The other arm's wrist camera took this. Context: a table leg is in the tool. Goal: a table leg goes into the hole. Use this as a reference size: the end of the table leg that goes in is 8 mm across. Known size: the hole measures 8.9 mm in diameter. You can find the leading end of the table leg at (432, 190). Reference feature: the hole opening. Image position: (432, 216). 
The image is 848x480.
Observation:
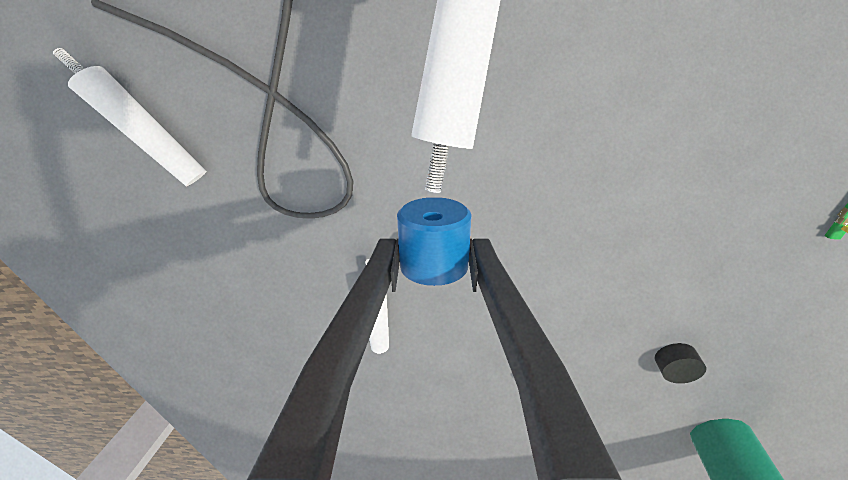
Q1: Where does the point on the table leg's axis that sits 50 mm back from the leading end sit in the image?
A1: (454, 74)

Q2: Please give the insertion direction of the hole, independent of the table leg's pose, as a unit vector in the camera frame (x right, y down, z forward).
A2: [0.00, 0.86, 0.51]

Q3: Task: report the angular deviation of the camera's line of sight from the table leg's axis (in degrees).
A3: 78°

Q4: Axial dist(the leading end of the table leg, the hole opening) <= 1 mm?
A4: no

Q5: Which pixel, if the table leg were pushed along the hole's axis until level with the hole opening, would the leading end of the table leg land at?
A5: (432, 212)

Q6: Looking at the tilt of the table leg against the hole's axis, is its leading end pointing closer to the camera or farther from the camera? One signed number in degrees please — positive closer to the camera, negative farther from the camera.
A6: 10

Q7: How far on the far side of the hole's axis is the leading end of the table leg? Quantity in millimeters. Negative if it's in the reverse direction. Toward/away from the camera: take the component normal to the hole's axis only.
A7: 3.7

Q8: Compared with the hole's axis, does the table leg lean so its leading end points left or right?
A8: left

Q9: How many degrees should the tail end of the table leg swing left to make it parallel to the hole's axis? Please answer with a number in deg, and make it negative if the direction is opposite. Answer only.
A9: 11
